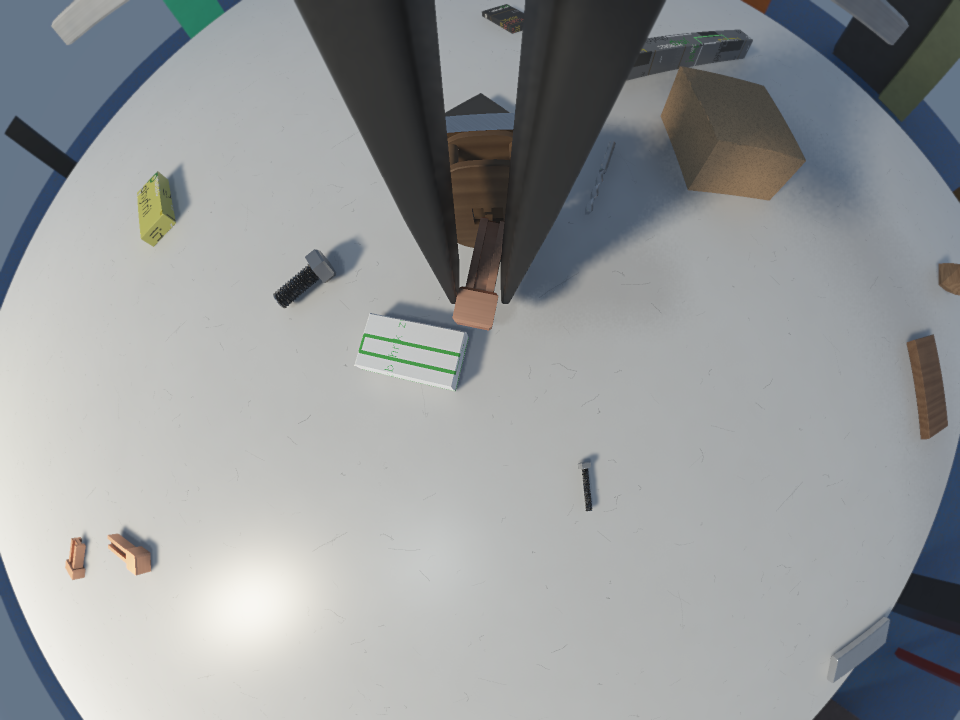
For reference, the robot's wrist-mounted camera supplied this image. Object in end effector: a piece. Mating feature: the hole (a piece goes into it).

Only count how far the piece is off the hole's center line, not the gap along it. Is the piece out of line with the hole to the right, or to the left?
right
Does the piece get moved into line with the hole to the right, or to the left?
left
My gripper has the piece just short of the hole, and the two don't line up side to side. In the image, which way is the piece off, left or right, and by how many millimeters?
Right, 2.3 mm
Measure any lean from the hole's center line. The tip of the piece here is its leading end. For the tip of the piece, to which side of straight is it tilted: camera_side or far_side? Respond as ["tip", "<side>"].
["tip", "camera_side"]
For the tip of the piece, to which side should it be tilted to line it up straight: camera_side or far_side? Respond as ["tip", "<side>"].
["tip", "far_side"]
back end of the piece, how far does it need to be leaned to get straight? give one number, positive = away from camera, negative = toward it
-12°
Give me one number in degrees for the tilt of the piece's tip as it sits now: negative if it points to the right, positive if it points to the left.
-12°
